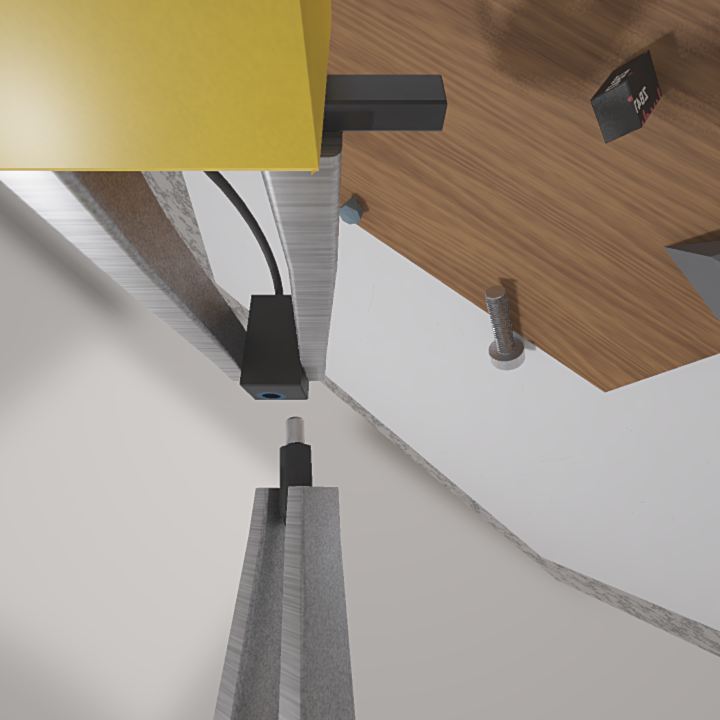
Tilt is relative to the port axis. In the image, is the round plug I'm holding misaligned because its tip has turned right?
No
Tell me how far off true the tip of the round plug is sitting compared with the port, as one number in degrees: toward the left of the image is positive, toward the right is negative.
5°
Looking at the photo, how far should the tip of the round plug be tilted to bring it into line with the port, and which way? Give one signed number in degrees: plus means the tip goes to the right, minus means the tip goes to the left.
5°
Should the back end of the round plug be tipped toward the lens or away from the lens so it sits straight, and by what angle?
Away from the lens, 6°
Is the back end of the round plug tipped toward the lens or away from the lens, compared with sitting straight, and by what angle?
Toward the lens, 6°
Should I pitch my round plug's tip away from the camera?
No.
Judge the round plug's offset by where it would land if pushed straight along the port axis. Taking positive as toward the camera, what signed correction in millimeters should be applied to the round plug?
-6 mm
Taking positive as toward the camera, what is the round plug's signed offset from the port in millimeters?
+6 mm
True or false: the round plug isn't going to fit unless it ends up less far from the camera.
False
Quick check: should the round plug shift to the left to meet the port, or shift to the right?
It should shift to the left.
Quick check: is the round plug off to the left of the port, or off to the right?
It's off to the right.
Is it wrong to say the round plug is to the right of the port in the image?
No
